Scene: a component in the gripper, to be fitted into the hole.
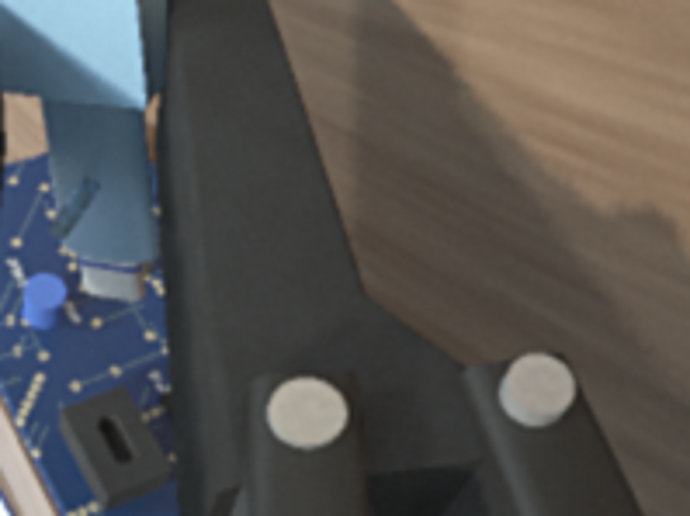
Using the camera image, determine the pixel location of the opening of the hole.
(116, 439)
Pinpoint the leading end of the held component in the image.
(115, 291)
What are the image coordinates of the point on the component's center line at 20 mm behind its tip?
(96, 143)
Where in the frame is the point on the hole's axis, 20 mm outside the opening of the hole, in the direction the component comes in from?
(132, 380)
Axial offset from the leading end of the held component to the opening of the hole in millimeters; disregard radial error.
28.7 mm
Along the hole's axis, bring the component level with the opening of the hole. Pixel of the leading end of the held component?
(96, 391)
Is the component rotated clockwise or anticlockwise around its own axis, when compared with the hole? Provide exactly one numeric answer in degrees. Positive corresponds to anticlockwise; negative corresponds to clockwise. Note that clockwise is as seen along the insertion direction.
42
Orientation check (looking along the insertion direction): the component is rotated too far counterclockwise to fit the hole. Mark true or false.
True
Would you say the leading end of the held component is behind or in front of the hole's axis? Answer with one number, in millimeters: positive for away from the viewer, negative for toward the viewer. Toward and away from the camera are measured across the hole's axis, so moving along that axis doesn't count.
6.6
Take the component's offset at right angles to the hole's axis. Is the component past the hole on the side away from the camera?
Yes
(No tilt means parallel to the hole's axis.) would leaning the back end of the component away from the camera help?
no
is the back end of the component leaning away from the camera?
yes
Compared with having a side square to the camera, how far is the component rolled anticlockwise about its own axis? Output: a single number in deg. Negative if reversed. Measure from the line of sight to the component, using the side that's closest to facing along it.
-26
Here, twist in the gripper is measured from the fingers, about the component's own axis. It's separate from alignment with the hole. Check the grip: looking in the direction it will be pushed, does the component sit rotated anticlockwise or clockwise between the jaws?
It sits rotated clockwise between the jaws.
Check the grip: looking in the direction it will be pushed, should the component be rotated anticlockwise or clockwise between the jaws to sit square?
It should be rotated anticlockwise between the jaws.
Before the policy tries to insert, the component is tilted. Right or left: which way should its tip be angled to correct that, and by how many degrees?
Left, 14 degrees
